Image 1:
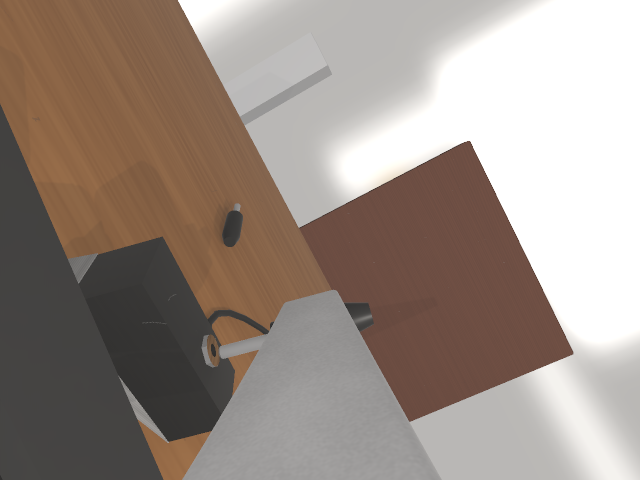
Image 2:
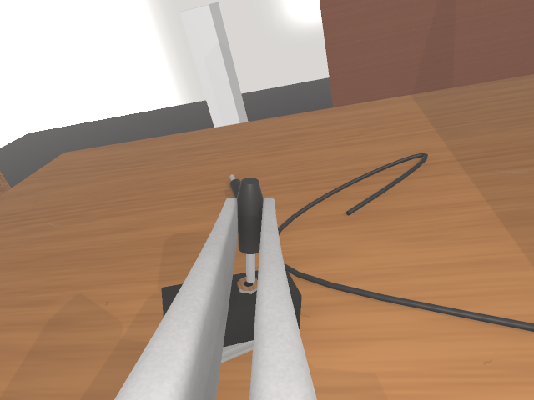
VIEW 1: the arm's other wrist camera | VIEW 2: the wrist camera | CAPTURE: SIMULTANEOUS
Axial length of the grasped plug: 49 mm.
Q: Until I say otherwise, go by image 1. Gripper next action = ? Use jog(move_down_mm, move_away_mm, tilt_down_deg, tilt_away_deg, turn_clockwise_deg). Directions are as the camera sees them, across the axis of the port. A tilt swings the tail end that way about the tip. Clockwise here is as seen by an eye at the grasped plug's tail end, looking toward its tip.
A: jog(-1.3, 0.0, 0, 0, 0)
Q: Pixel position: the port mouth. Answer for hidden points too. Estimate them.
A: (213, 350)
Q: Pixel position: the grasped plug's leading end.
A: (220, 353)
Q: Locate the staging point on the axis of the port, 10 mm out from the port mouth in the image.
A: (243, 342)
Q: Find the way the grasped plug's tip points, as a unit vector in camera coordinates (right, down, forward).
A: [-0.96, 0.26, 0.05]
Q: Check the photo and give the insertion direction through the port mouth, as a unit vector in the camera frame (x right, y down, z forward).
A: [-0.96, 0.26, 0.05]
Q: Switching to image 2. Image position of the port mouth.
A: (248, 283)
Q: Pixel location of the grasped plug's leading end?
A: (250, 281)
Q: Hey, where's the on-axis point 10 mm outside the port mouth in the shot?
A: (248, 265)
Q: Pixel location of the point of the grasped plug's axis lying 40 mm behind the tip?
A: (250, 201)
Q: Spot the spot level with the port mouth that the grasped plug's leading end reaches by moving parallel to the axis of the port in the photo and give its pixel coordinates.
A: (250, 284)
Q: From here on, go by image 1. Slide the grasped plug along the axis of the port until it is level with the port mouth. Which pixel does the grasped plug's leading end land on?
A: (214, 354)
